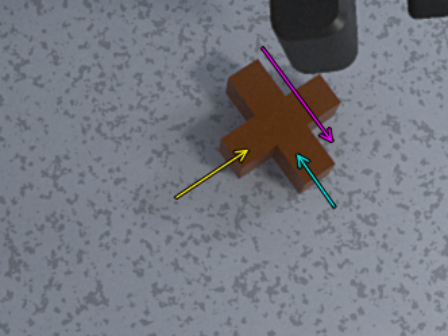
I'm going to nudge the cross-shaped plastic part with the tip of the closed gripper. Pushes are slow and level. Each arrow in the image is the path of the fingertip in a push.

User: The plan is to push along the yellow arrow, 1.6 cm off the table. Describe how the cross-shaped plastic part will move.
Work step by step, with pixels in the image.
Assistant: The push goes from [176, 197] to [246, 150].
In the image, it goes mostly right.
The center of mass is at [278, 127].
The push's line passes through the center of mass.
Pushing right, through the center of mass, slides it with almost no turn.
Answer: It slides along with almost no turn.
